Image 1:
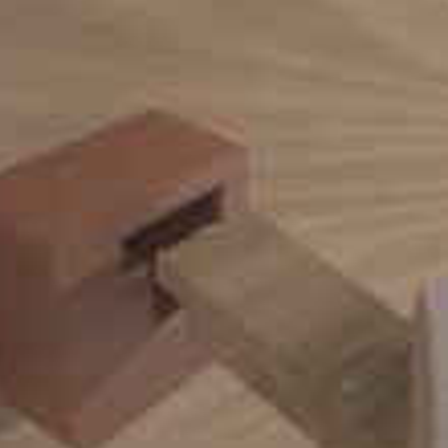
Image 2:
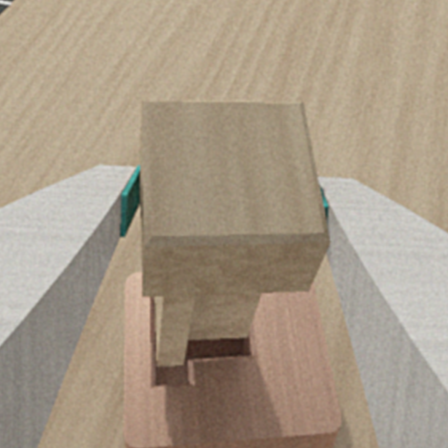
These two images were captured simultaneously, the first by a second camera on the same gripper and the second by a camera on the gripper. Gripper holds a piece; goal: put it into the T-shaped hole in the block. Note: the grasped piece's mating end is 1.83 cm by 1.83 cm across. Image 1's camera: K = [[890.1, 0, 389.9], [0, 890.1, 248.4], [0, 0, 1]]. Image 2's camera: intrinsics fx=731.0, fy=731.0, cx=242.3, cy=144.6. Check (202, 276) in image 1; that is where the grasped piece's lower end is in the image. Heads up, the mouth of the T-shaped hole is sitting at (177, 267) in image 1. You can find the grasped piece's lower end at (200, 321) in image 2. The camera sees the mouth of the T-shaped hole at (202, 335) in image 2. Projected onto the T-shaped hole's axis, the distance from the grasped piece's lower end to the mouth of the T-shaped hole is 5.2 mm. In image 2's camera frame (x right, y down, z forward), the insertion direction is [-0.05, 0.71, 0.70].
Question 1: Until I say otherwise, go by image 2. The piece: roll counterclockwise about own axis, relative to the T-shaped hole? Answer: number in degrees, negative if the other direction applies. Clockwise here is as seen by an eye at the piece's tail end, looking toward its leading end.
0

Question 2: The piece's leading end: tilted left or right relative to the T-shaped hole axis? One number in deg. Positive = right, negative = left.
-4

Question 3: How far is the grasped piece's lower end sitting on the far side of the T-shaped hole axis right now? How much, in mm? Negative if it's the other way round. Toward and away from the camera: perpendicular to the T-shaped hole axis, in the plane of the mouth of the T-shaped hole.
+0.2

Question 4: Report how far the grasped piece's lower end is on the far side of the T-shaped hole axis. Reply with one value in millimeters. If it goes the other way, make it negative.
+0.2

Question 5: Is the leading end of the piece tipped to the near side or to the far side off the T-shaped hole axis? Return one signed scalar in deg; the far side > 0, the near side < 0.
+8

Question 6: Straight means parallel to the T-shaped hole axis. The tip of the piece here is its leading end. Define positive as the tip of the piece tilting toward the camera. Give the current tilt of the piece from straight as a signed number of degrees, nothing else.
-8
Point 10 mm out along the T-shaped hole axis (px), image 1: (225, 292)
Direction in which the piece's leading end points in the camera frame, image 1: [-0.74, -0.49, 0.47]
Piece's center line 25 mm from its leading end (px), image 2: (212, 262)
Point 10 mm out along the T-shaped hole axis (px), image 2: (203, 309)
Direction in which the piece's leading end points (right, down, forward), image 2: [-0.13, 0.61, 0.78]
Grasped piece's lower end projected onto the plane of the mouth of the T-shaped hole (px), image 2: (200, 334)
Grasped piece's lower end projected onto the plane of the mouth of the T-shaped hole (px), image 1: (178, 264)
